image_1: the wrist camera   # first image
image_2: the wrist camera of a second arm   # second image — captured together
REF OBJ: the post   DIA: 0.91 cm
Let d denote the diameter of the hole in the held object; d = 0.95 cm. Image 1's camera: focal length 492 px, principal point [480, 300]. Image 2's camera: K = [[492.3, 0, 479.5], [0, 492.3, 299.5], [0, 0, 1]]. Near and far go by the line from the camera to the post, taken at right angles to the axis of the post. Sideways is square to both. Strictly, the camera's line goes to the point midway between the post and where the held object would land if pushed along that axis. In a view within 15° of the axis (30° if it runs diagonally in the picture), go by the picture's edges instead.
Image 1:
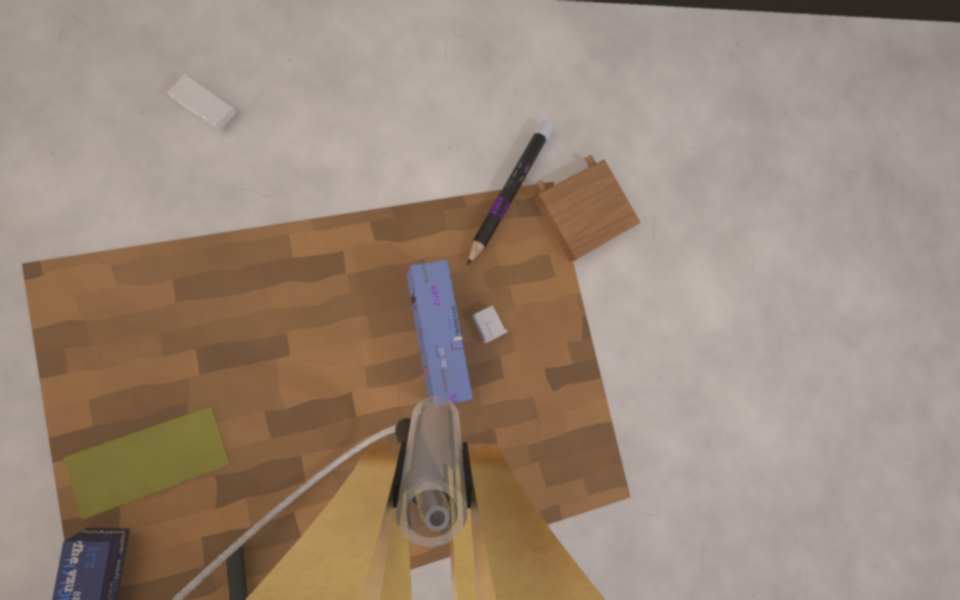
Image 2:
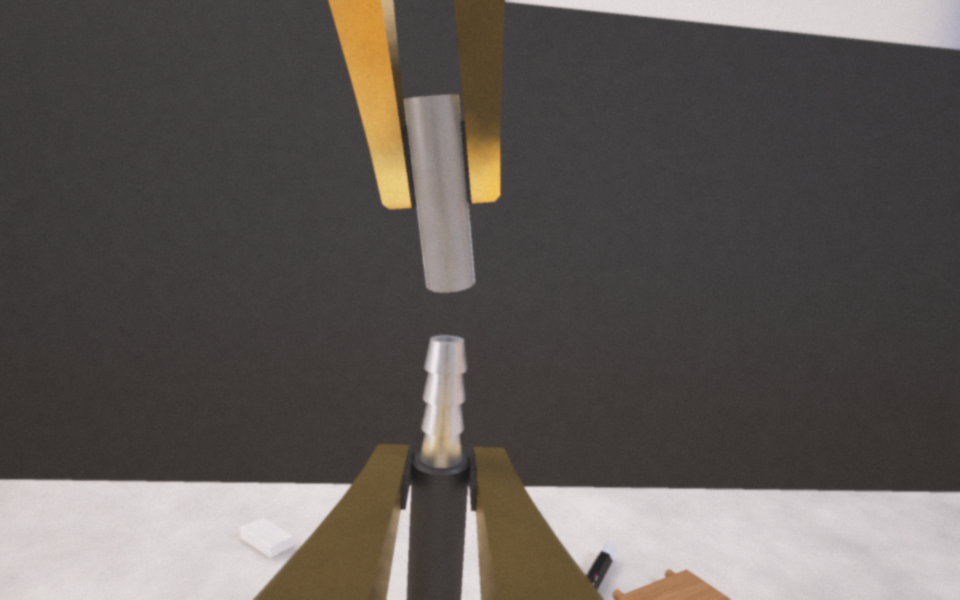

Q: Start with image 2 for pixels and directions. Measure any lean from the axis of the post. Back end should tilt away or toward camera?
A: away
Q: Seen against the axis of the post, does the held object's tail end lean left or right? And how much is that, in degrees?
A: 8° left
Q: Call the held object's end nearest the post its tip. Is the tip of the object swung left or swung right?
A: It's swung right.
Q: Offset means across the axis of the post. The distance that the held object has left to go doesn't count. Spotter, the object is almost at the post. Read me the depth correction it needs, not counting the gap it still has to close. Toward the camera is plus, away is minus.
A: +29.9 mm
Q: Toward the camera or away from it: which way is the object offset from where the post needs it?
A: Away
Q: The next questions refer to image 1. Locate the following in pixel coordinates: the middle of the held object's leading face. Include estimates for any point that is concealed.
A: [435, 418]
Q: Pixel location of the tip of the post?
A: [437, 518]
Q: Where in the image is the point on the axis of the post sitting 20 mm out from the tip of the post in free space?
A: [447, 548]
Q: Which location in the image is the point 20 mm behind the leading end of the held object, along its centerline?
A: [434, 450]
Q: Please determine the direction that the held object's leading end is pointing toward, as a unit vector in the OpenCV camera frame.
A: [-0.08, -0.14, 0.99]
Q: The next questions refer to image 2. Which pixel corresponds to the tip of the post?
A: [447, 339]
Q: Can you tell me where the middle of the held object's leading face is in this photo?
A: [450, 284]
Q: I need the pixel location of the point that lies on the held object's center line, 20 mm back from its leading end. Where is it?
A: [443, 209]
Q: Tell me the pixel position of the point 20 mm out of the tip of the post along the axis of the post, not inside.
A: [452, 243]
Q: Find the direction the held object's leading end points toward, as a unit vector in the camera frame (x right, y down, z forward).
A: [0.08, 0.94, 0.34]
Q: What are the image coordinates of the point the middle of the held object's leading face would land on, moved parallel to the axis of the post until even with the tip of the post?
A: [449, 313]
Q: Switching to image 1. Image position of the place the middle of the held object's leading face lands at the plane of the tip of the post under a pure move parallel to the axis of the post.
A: [432, 413]
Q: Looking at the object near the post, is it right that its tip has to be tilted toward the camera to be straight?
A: No
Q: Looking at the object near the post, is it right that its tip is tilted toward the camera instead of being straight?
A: Yes
